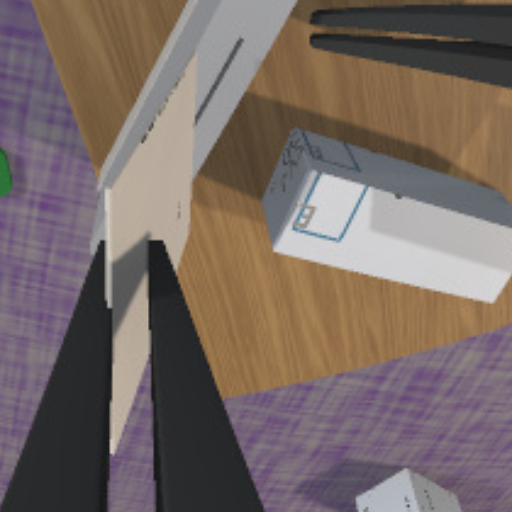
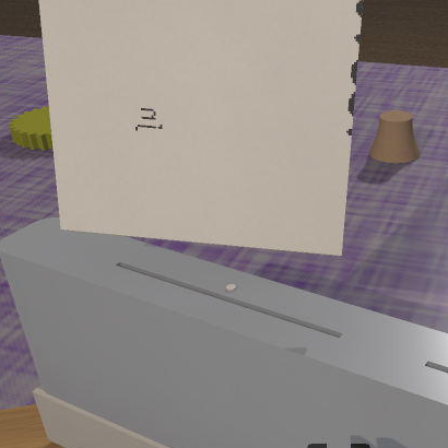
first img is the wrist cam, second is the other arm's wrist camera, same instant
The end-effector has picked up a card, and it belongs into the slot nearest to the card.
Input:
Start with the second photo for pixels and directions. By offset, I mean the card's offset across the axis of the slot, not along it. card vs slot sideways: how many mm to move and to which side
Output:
2.4 mm, right
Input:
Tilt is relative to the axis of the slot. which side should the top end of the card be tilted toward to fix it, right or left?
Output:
left
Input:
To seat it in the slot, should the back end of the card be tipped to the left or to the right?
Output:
left
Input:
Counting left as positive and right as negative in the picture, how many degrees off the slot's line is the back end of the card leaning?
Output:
-7°
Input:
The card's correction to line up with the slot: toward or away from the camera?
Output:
Toward
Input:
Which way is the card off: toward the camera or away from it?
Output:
Away from the camera, 2.2 mm.
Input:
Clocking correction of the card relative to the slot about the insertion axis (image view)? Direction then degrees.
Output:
CW 25 deg
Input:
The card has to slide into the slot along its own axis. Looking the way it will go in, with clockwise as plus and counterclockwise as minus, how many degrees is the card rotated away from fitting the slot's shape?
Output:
-25°
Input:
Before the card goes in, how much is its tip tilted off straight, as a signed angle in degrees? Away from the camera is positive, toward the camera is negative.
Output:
-8°
